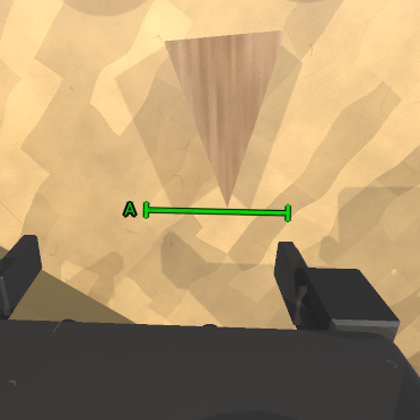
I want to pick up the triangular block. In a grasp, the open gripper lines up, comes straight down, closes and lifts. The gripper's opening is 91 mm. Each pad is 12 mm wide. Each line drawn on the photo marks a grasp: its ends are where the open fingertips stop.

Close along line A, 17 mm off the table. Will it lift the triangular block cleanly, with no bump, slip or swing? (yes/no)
no
